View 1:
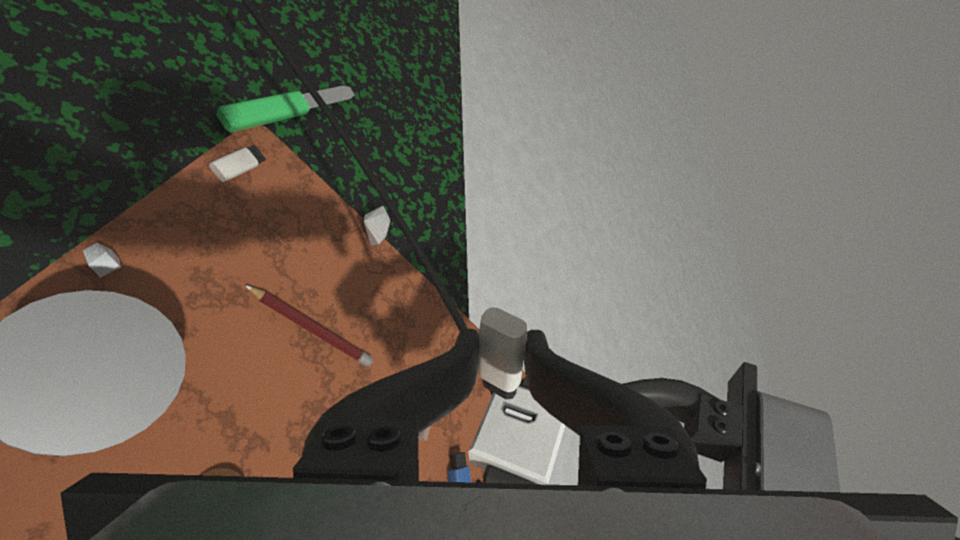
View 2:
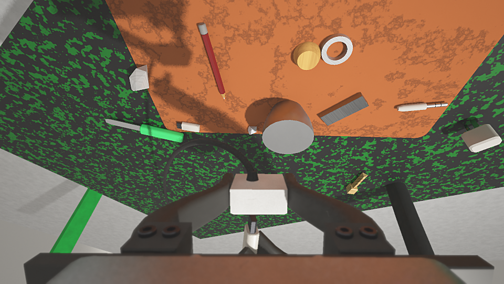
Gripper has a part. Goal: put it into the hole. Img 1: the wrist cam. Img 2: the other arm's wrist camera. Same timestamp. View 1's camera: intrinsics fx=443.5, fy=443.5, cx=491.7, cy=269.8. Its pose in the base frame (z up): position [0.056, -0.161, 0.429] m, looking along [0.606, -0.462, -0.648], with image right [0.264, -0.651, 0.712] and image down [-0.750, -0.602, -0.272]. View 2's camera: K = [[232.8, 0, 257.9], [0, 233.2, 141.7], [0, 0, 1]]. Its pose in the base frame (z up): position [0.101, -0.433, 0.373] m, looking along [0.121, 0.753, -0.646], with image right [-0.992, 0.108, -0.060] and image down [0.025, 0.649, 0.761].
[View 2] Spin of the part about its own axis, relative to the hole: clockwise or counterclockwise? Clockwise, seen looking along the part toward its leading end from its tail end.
Clockwise
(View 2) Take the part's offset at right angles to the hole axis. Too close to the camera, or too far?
Too far.
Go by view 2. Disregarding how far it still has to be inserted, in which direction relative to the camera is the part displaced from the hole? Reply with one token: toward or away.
away
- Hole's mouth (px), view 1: (518, 413)
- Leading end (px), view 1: (497, 389)
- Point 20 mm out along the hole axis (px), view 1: (520, 391)
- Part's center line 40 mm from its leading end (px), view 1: (503, 322)
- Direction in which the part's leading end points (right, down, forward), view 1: [-0.04, 0.74, 0.67]
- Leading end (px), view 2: (253, 217)
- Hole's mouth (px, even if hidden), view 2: (252, 202)
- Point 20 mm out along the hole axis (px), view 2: (252, 230)
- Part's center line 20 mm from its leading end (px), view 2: (250, 242)
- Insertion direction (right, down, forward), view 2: [0.00, -0.99, -0.15]
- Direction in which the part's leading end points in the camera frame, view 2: [0.12, -0.98, -0.14]
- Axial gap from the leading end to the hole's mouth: 15.1 mm
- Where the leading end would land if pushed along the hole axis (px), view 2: (253, 197)
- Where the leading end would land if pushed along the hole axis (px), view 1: (498, 406)
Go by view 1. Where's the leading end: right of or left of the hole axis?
Left
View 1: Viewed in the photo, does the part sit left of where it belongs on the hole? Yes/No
Yes
